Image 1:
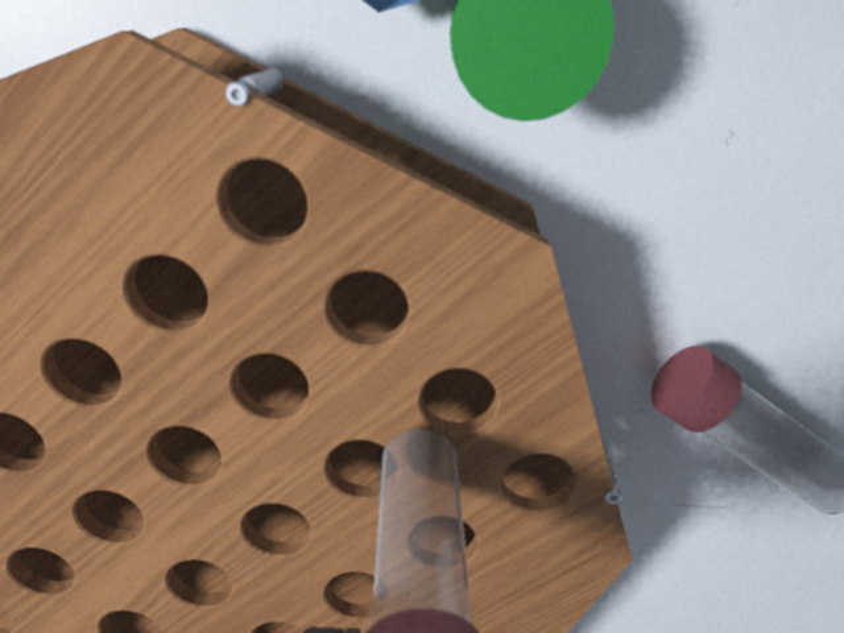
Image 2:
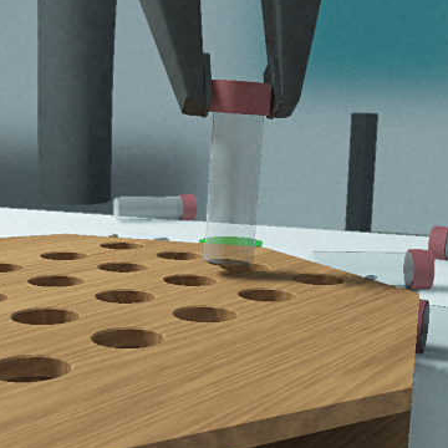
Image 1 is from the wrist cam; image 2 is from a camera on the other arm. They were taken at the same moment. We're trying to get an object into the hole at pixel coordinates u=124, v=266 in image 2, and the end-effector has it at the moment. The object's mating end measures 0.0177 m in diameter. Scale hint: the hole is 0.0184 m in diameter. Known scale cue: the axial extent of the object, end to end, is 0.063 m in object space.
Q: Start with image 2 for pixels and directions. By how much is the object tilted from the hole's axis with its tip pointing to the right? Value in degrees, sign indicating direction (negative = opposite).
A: -2

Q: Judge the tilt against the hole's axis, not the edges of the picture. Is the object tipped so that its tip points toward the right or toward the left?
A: Its tip points toward the left.

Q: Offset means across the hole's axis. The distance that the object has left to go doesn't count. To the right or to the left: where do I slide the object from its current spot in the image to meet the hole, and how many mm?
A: To the left, 37.6 mm

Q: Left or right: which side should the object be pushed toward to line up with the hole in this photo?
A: left

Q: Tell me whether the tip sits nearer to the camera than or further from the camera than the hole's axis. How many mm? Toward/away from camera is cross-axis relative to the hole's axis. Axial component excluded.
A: Nearer, 10.6 mm

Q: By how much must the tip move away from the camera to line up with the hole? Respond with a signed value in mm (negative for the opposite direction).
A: 10.6
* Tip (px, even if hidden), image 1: (419, 456)
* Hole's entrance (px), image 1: (270, 388)
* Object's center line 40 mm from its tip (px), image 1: (421, 592)
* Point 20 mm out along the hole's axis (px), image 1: (246, 439)
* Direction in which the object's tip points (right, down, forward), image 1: [-0.01, -0.42, 0.91]
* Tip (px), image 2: (228, 262)
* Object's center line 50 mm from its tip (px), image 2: (238, 121)
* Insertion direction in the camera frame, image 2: [-0.03, 0.98, 0.19]
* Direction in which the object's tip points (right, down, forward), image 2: [-0.07, 0.98, 0.18]
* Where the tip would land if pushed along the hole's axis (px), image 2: (228, 274)
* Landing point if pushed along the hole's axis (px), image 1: (420, 446)

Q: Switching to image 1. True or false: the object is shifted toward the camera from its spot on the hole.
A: False

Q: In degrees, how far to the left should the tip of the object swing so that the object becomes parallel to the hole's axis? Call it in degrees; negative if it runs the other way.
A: -2

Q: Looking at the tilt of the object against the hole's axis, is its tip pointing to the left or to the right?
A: Left
